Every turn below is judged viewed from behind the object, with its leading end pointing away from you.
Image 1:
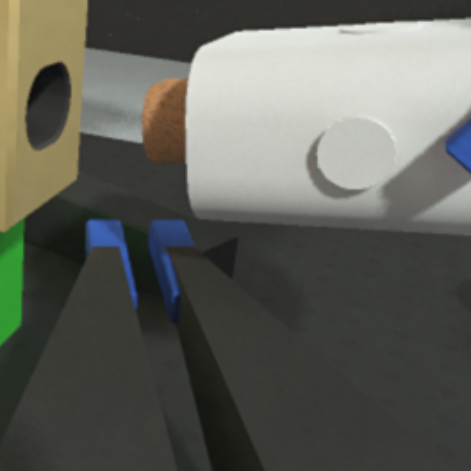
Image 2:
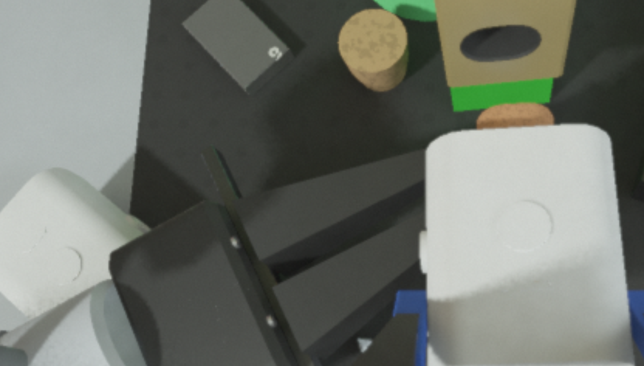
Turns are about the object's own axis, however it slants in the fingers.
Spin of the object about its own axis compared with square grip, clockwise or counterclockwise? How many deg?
4.4° counterclockwise
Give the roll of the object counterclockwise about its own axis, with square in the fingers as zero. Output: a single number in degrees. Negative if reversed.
4.4
